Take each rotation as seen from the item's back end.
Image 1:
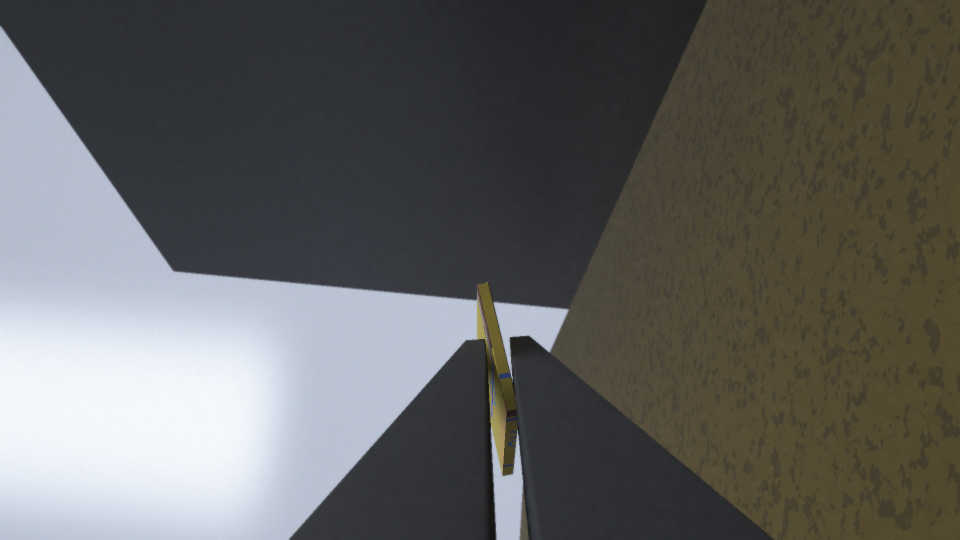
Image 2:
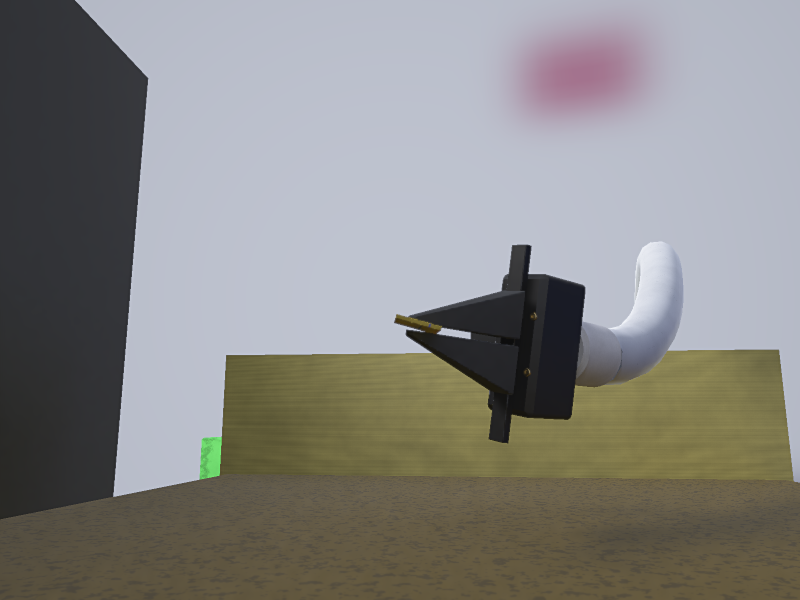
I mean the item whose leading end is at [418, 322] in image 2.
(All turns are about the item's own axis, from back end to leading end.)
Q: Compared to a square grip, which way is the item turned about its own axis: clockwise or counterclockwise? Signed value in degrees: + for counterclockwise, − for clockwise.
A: +8
